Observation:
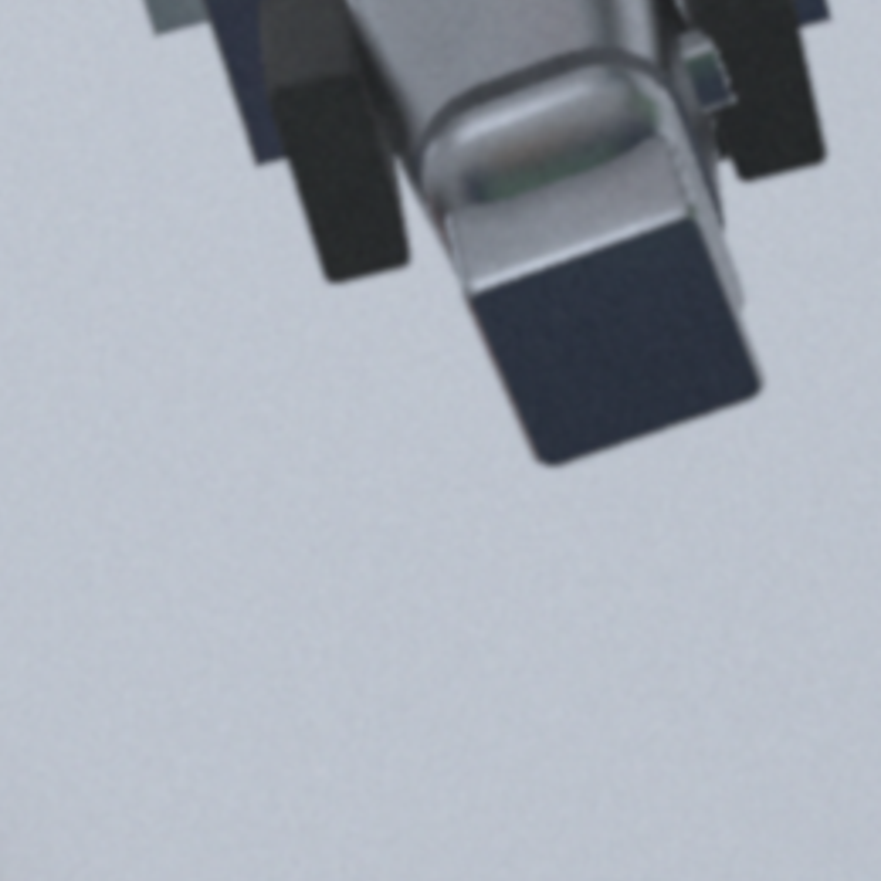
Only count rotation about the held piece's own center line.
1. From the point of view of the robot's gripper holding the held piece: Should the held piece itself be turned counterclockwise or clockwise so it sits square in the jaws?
counterclockwise

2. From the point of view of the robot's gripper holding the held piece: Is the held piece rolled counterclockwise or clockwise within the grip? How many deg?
clockwise, 6°

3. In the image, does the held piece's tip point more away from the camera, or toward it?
toward

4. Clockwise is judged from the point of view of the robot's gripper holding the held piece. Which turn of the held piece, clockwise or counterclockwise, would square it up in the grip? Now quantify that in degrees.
counterclockwise, 6°

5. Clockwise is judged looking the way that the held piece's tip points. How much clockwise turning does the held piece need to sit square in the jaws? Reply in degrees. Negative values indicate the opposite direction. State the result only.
-6
